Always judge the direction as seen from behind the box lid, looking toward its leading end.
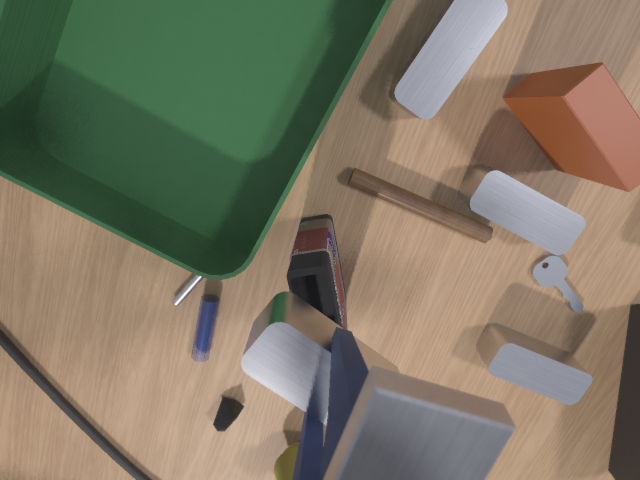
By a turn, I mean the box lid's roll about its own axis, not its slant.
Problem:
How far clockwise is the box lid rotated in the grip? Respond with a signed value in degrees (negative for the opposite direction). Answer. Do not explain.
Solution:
20
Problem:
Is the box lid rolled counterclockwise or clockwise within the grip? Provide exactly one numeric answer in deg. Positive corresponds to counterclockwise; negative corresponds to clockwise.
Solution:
-20
